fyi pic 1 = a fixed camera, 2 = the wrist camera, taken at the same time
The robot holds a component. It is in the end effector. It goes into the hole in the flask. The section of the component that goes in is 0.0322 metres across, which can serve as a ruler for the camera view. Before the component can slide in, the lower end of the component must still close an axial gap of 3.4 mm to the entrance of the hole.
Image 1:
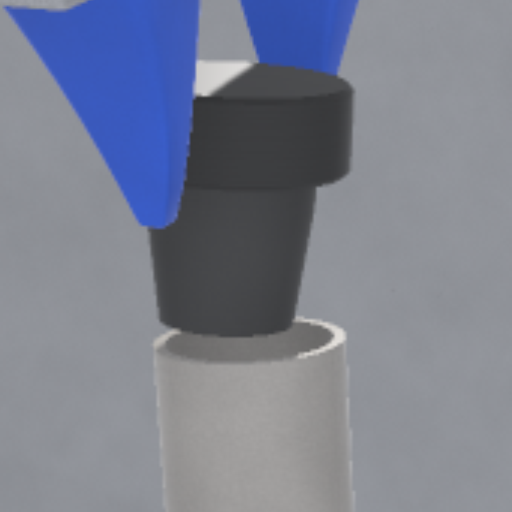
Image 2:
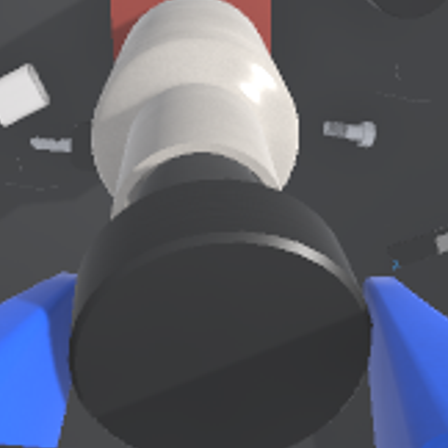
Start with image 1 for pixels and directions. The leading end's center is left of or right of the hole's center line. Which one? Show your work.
Leading end at (226, 320), hole at (249, 339)
Gap along the axis ≈ 3.4 mm
Pushed straight in, it lands at (227, 337)
Its miss has a component of 21.6 px left
Scale that way ≈ 5.23 px/mm
Offset = 21.6 / 5.23 = 4.1 mm
Answer: left
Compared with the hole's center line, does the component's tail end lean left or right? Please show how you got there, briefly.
Leading end at (226, 320)
30 mm back along its center line: (231, 164)
If it were straight, that would be at (216, 164)
The difference has a component of 14.8 px right
At about 5.34 px/mm, that's 14.8 / 5.34 = 2.8 mm
Its tail end leans asin(2.8 / 30) = 5° that way, so its leading end points left
Answer: right
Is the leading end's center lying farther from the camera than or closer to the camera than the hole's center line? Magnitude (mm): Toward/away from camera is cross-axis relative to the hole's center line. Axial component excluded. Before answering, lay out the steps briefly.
Image 1: leading end at (226, 320), hole at (249, 339)
Image 2: leading end at (199, 211), hole at (199, 227)
Let g be the gap along the axis, d the offset away from image 1's camera, and s the offset to the right in image 1
s ≈ -4.1 mm
In image 1 it looks 4.0 mm out along the axis: 0.97 g + 0.24 d = 4.0
In image 2 it looks 0.2 mm across the axis (right is positive): 0.83 d + 0.56 s = 0.2
Solving: g = 3.4 mm, d = 3.0 mm
Answer: farther, 3.0 mm
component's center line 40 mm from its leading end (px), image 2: (220, 342)
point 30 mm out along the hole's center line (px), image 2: (204, 306)
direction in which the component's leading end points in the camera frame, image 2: [-0.24, -0.53, 0.81]
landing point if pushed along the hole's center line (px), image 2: (199, 204)
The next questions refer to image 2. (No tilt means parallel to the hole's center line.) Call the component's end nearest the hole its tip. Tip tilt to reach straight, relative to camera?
5° away from the camera.
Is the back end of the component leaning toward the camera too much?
No
